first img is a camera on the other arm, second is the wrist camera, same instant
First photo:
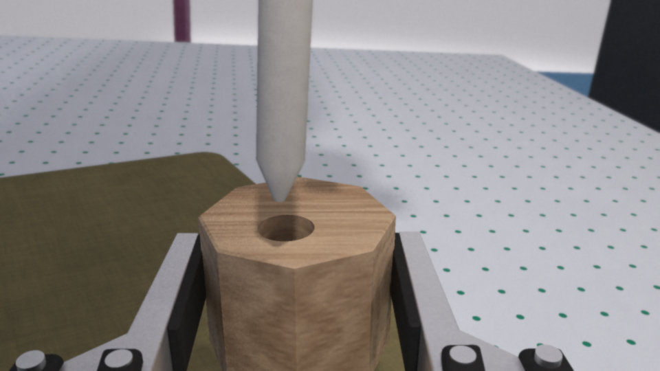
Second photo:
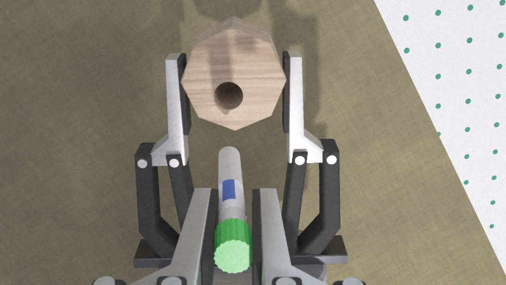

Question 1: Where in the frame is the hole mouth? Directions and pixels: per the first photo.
(286, 227)

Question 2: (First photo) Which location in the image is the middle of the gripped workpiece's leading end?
(279, 199)

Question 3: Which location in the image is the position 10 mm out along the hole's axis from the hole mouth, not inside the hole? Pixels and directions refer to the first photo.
(284, 185)

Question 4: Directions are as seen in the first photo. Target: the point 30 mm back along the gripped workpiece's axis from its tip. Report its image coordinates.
(284, 32)

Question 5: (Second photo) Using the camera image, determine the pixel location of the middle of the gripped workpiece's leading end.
(228, 148)

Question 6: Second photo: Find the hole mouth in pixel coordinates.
(228, 96)

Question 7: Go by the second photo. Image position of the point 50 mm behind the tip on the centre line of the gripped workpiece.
(231, 210)

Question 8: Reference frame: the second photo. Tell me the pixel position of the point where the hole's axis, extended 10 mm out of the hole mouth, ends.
(227, 103)

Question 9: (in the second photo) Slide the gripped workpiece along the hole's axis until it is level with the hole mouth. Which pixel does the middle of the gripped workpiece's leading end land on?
(230, 135)

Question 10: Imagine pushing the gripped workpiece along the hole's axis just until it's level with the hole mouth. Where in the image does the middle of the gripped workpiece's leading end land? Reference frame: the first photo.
(281, 271)

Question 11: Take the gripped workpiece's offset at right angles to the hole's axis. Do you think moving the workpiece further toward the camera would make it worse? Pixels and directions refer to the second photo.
No

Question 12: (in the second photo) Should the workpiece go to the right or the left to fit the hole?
It should go to the left.

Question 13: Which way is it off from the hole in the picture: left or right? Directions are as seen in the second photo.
Right

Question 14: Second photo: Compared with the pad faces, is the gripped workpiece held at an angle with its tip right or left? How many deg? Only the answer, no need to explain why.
left, 4 deg

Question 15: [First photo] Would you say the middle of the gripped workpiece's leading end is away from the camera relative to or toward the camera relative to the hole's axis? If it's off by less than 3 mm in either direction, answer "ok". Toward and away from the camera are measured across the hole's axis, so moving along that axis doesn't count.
toward

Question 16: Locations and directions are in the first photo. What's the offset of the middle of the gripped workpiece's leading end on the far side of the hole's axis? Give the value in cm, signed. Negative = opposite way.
-1.80
